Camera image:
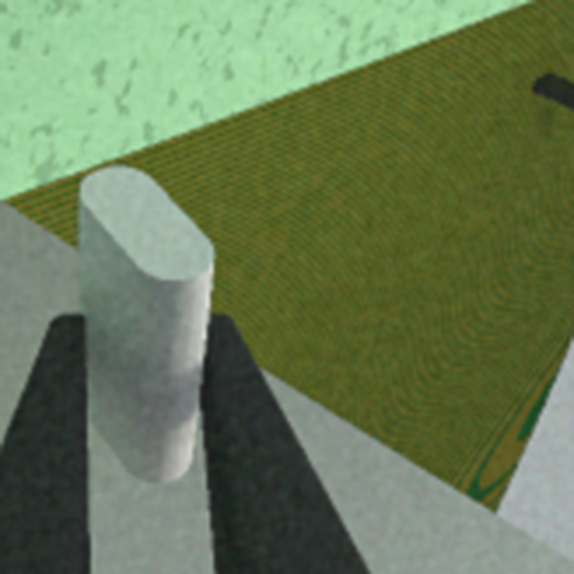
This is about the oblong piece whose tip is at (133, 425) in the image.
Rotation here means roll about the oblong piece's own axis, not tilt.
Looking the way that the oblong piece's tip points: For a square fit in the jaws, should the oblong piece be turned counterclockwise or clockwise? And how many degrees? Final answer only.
28.8° clockwise
